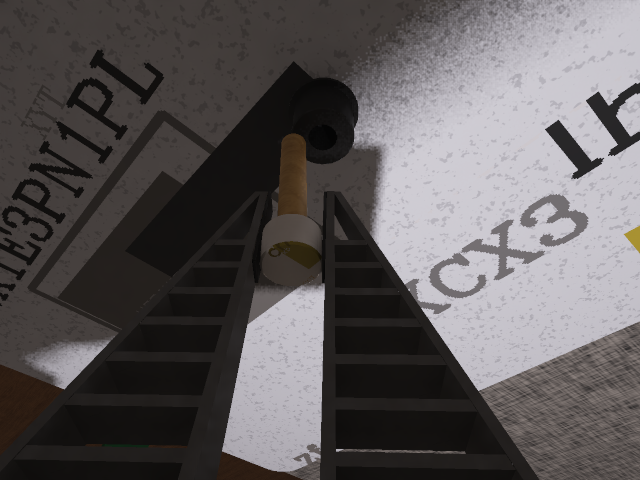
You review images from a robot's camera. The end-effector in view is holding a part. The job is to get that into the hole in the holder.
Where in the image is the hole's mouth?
(322, 137)

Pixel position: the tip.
(293, 142)

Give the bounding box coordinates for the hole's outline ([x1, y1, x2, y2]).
[308, 124, 336, 150]

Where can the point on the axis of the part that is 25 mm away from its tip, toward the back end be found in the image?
(292, 190)

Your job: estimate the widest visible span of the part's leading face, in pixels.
18

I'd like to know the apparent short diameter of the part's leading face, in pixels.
16

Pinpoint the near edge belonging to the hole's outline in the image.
(324, 124)

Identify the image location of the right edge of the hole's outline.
(336, 138)

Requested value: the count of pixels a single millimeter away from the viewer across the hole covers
2.8

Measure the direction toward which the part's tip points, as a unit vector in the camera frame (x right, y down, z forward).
[-0.02, -0.67, 0.74]

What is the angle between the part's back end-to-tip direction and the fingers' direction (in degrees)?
8

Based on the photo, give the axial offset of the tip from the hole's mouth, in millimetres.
4

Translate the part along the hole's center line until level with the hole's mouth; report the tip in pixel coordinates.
(294, 136)

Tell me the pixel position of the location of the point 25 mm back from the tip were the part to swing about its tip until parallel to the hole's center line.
(287, 189)

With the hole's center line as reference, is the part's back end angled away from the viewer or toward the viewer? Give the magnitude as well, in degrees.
0°

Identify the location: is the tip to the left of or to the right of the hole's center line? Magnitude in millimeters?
9 mm left

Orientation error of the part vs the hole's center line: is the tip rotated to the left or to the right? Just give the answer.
Left

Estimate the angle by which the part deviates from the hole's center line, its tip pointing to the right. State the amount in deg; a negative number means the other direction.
-3

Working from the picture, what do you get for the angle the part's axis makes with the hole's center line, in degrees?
3

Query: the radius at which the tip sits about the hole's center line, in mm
9
